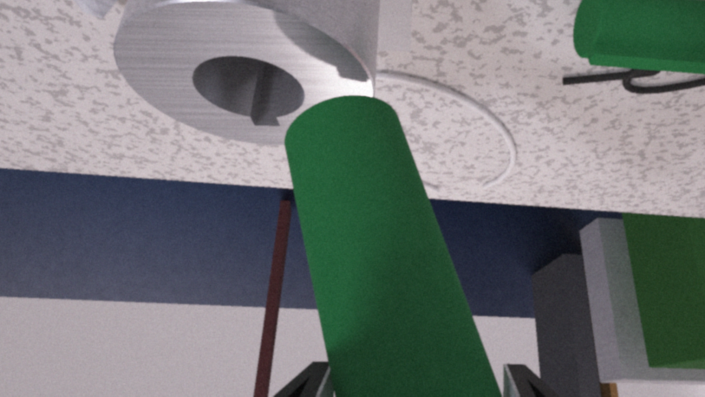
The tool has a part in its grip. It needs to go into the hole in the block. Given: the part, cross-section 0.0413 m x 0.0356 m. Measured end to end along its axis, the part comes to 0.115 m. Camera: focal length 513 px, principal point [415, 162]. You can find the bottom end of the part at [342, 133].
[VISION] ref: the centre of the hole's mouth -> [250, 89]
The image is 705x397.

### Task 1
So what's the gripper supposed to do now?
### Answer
Tilt the part's rear end 15° to the left and 13° further from the camera, pivoting on its tip. Shift the part 30.3 mm to the left and 13.3 mm further from the camera. Then slide it straight in.
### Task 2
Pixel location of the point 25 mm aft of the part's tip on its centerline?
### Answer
[361, 200]
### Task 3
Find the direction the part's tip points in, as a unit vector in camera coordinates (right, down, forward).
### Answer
[-0.29, -0.79, 0.54]
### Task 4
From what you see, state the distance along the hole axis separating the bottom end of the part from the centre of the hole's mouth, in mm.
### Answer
18.6
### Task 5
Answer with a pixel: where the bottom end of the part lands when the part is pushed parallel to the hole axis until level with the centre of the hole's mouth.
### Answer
[347, 83]
